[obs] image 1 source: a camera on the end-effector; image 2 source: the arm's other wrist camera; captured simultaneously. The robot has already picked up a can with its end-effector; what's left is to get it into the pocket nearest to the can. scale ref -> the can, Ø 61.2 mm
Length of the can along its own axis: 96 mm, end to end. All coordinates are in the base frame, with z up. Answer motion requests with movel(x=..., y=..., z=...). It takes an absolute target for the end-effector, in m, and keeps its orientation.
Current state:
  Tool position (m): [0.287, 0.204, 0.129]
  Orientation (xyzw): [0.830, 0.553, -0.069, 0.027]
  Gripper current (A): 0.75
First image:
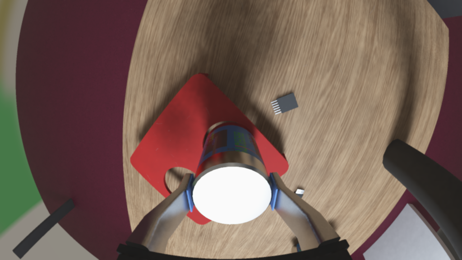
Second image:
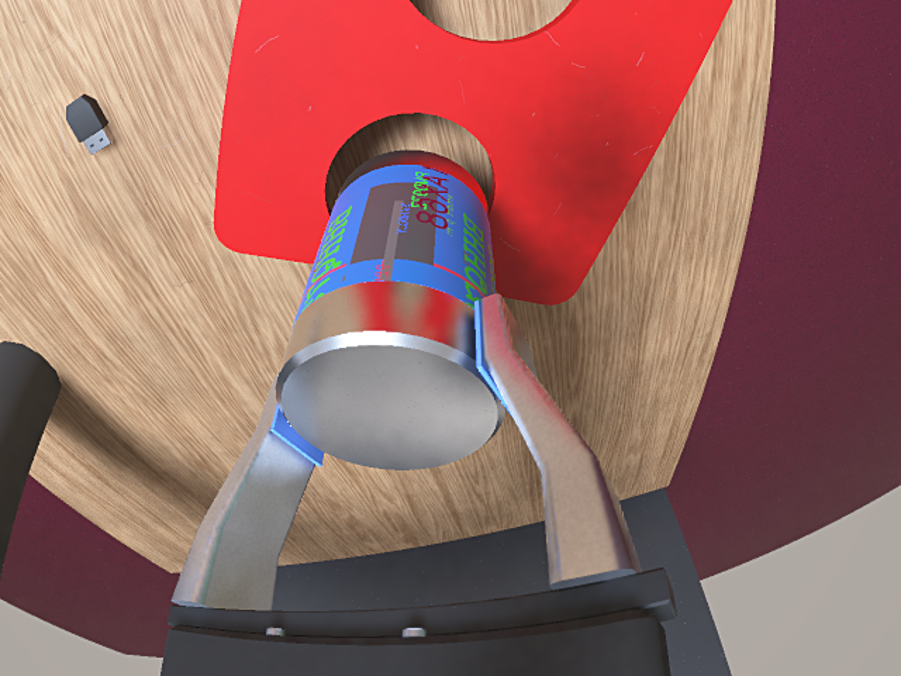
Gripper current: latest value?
0.75 A
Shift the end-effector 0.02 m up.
movel(x=0.287, y=0.204, z=0.149)
